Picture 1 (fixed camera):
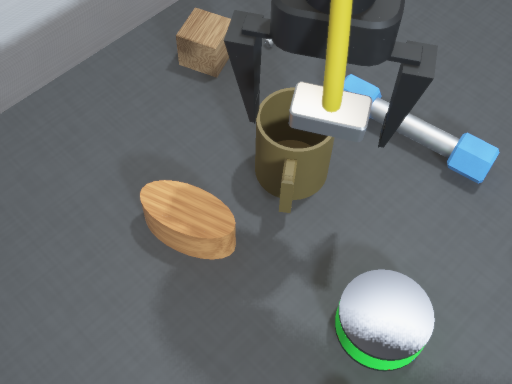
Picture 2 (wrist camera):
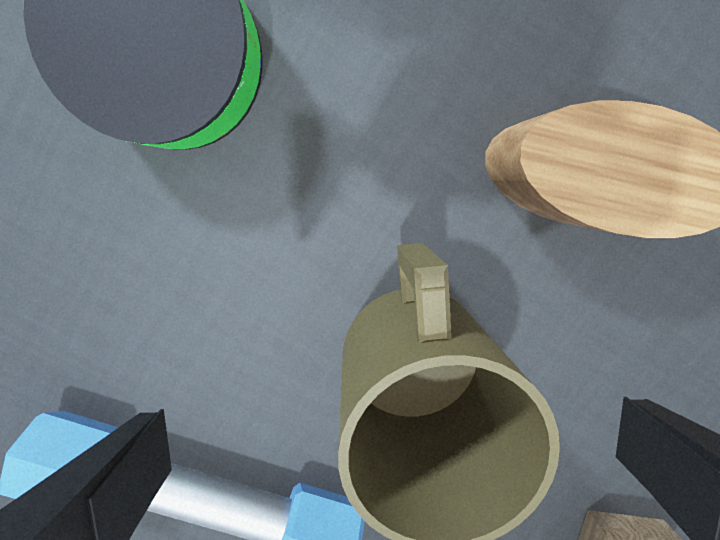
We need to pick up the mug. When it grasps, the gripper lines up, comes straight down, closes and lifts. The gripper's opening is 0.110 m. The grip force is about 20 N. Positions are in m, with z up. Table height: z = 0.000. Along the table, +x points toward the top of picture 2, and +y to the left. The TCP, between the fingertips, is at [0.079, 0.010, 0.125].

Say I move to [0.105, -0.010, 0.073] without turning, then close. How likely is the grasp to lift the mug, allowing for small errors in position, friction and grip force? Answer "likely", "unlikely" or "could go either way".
could go either way
